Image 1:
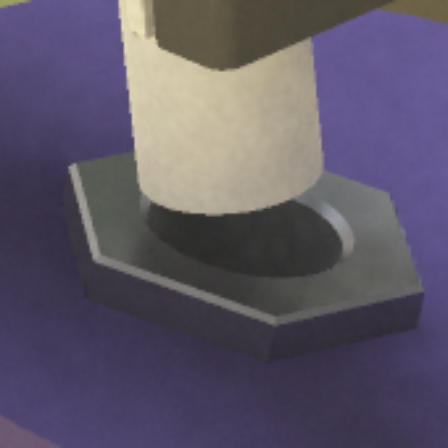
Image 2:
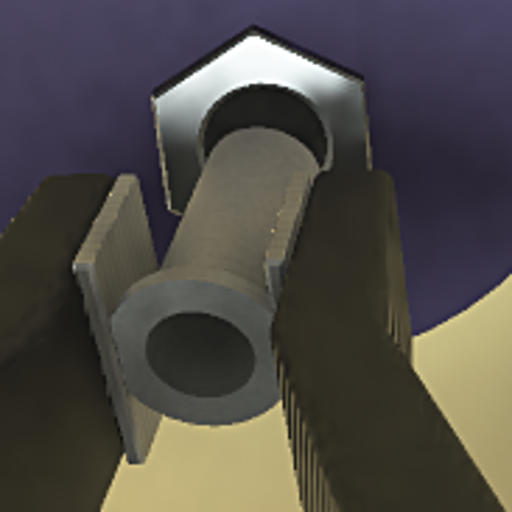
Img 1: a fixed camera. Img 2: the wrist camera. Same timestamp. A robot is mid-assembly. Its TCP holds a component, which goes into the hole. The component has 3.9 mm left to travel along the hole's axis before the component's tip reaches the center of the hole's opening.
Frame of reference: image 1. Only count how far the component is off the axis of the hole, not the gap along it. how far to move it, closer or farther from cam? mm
farther, 1 mm

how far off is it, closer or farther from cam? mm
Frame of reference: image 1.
closer, 1 mm

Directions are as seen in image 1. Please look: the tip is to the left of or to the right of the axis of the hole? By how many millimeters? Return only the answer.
2 mm left

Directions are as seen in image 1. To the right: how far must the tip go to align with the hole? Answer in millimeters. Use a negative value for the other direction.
2

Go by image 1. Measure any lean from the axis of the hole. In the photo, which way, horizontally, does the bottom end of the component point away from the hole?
Right

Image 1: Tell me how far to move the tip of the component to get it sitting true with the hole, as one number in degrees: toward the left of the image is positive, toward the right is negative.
16°

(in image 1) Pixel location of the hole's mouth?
(246, 223)

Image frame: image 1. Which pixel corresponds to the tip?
(231, 173)

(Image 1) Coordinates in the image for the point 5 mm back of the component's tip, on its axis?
(223, 103)

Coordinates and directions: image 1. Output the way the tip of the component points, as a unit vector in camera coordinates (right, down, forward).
[0.08, 0.88, 0.47]

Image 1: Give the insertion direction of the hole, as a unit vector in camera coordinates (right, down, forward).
[-0.20, 0.86, 0.48]

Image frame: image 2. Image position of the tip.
(264, 177)

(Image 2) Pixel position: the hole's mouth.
(265, 147)

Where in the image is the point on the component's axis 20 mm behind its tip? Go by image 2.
(225, 287)

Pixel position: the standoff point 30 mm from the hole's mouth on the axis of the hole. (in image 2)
(264, 251)

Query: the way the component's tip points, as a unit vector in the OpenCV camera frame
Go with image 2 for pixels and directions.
[-0.02, -0.57, 0.82]

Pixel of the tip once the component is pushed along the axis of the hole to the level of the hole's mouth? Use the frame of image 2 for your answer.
(265, 165)

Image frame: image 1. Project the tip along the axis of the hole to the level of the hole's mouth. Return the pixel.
(219, 225)

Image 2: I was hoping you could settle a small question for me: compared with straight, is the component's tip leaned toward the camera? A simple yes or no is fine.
Yes

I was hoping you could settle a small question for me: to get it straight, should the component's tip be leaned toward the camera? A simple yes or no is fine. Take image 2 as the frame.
No
